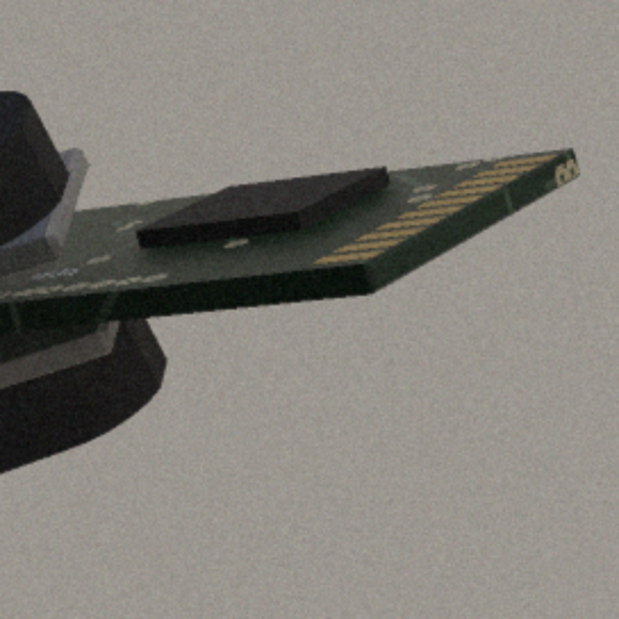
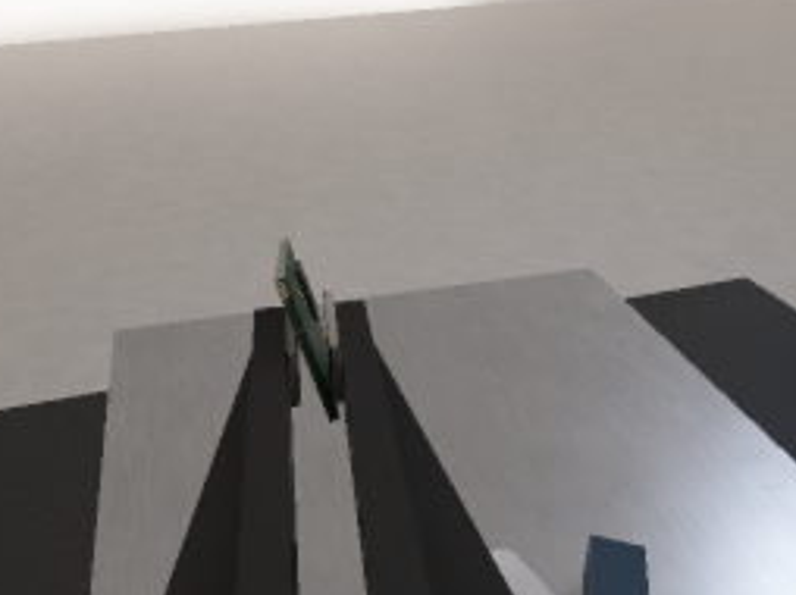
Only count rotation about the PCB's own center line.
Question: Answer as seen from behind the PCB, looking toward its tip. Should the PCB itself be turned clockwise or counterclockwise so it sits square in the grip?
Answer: clockwise
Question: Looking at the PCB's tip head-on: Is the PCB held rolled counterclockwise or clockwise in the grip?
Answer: clockwise
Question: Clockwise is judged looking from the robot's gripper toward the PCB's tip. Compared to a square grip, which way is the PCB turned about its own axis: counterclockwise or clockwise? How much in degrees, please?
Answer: counterclockwise, 17°
